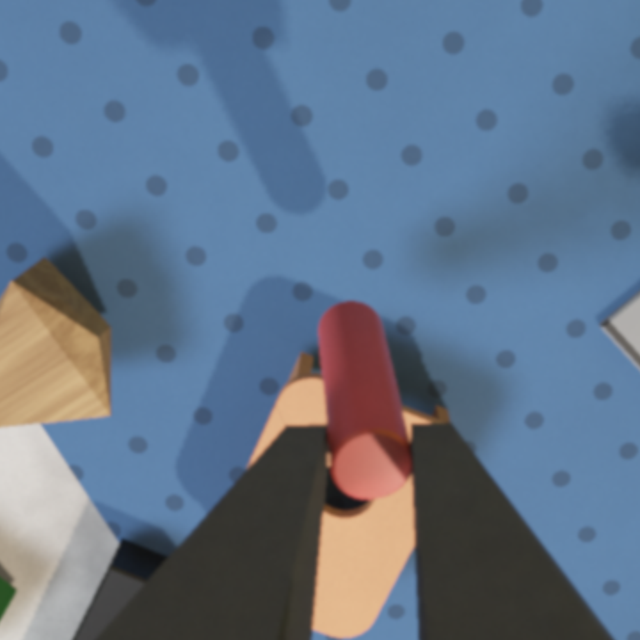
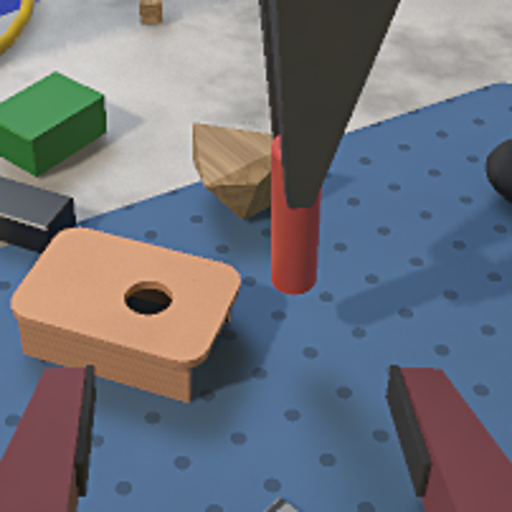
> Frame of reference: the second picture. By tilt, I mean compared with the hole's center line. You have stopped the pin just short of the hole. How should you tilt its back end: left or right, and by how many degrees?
Right, 4°
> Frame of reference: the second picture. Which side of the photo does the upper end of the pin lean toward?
The left.
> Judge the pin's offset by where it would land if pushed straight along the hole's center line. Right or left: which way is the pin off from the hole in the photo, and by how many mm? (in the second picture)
Right, 41 mm
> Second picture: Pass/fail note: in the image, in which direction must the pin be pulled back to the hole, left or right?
Left
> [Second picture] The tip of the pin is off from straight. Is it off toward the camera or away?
away
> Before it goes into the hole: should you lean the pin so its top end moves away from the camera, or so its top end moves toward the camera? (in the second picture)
away
